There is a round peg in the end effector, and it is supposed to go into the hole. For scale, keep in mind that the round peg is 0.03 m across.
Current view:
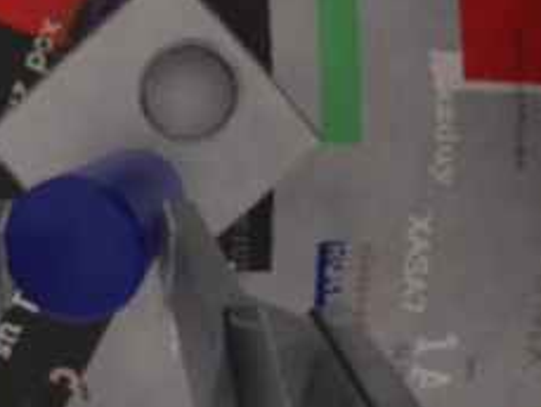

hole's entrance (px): (192, 90)
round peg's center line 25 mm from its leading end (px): (120, 209)
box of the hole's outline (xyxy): [144, 43, 239, 138]
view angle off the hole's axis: 4°
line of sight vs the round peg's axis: 14°
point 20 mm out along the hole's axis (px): (196, 88)
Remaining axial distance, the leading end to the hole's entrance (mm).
Hard to tell from nearly end-on: about 0 to 9 mm. A side view would help.
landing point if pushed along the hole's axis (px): (138, 193)
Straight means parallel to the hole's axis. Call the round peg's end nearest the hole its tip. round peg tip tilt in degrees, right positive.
8
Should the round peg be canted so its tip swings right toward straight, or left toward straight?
Left
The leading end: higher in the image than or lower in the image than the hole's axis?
lower
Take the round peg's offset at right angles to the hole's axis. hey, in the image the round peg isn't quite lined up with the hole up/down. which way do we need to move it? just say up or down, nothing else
up
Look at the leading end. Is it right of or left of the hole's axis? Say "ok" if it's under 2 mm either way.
left
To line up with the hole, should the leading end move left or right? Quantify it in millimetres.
17 mm right
